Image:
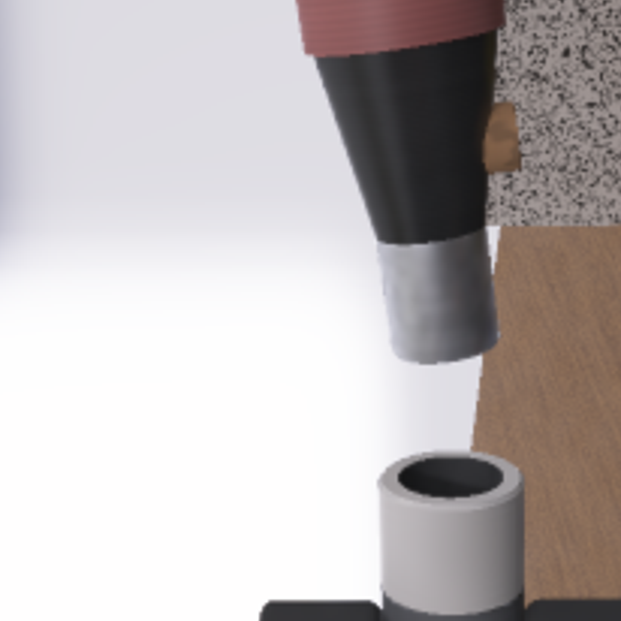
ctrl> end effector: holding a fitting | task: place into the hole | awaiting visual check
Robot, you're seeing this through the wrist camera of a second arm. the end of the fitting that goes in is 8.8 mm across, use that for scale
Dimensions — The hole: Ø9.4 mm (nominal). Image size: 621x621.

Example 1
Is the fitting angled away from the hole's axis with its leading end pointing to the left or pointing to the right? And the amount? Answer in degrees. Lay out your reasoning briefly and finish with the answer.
Leading end at (446, 346)
20 mm back along its center line: (412, 98)
If it were straight, that would be at (442, 95)
The difference has a component of 29.8 px to the left
At about 13.21 px/mm, that's 29.8 / 13.21 = 2.3 mm
Its rear end leans asin(2.3 / 20) = 7° that way, so its leading end points to the right
Final answer: 7 deg right

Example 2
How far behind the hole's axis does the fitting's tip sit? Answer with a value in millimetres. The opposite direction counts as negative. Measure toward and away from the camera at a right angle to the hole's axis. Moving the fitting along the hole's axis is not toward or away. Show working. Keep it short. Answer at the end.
Leading end at (446, 346), hole at (450, 476)
Gap along the axis ≈ 14.2 mm
Pushed straight in, it lands at (448, 506)
Its miss has a component of 30.4 px toward the viewer
Scale that way ≈ 4.71 px/mm
Offset = 30.4 / 4.71 = 6.5 mm
Final answer: -6.5

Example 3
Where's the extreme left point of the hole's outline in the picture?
(397, 476)

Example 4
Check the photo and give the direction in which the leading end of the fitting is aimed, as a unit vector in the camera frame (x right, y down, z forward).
[0.15, 0.93, 0.32]
